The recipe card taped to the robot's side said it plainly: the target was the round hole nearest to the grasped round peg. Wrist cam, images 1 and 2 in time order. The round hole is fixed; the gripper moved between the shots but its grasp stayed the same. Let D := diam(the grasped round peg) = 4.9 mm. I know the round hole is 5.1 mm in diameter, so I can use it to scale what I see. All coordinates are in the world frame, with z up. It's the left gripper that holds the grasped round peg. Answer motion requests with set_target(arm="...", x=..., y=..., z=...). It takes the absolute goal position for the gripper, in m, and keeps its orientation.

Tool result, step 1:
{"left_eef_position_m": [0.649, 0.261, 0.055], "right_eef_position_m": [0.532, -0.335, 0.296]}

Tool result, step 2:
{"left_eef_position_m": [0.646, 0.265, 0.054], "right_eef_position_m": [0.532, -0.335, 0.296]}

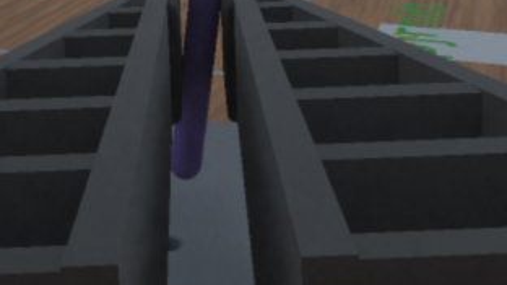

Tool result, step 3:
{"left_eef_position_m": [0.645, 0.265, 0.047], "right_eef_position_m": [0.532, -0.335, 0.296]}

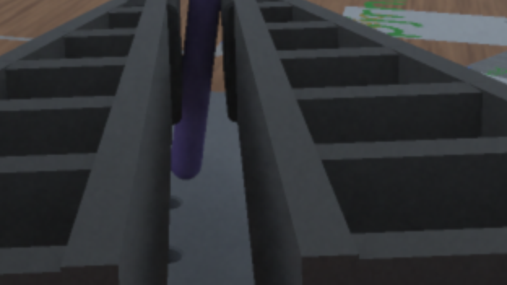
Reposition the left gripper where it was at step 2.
set_target(arm="left", x=0.646, y=0.265, z=0.054)
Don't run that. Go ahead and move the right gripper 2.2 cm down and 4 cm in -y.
set_target(arm="right", x=0.532, y=-0.375, z=0.274)
